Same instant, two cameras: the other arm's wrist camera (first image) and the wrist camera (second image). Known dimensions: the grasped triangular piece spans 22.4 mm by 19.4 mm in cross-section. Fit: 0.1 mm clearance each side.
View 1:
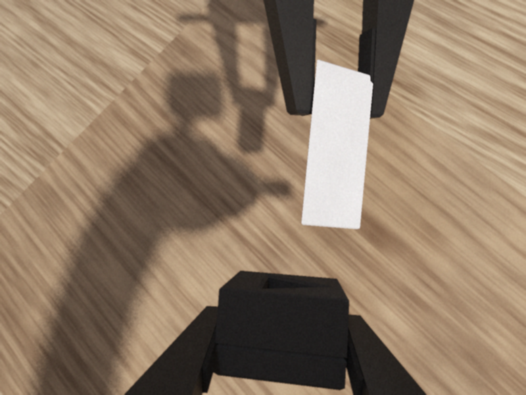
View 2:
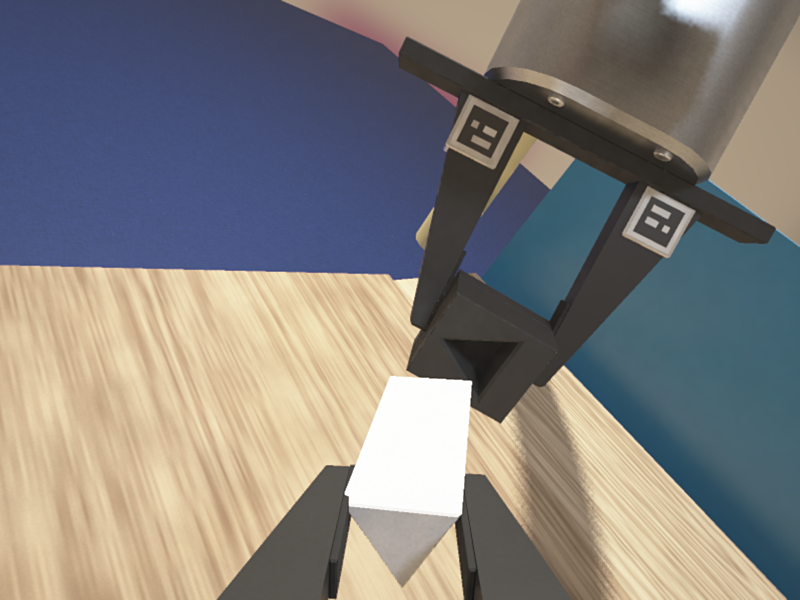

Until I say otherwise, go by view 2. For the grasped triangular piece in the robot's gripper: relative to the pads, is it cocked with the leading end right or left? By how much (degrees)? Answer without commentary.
right, 8 degrees

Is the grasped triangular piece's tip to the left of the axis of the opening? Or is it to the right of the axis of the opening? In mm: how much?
left, 13.4 mm

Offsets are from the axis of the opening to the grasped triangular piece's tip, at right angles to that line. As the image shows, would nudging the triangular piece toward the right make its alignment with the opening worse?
No

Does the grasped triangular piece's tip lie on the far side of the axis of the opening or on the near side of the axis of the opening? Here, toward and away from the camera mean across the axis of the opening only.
far side

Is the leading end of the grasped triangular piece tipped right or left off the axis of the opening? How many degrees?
right, 1 degree

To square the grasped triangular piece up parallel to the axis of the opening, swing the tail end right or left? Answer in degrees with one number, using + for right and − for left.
1

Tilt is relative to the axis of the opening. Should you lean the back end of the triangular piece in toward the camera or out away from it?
away

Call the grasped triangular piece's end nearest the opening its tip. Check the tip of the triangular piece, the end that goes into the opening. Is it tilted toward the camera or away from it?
Away from it

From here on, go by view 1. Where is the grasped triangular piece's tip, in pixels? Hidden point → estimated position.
(320, 225)

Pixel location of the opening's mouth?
(285, 282)

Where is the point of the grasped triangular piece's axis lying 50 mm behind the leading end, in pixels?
(334, 79)

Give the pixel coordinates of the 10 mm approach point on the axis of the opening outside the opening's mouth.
(287, 250)

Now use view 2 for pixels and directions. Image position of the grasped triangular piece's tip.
(430, 398)

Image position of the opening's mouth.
(479, 361)

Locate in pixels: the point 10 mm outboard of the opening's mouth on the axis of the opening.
(479, 377)

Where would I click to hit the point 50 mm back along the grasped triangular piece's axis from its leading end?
(402, 529)

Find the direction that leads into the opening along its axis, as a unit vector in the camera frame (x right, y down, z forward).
[0.14, -0.36, 0.92]

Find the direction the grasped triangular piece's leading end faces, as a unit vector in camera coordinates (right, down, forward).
[0.16, -0.32, 0.93]

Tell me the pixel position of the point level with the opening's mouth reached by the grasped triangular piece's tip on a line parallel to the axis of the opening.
(435, 367)

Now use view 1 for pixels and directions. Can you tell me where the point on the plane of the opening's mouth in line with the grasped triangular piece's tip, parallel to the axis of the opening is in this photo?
(317, 279)

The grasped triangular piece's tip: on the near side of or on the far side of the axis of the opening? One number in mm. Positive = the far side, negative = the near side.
9.4

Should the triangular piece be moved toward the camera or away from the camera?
toward the camera

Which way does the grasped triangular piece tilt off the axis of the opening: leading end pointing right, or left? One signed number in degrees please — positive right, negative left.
-2

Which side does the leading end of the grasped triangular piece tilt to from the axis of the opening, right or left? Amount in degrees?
left, 2 degrees
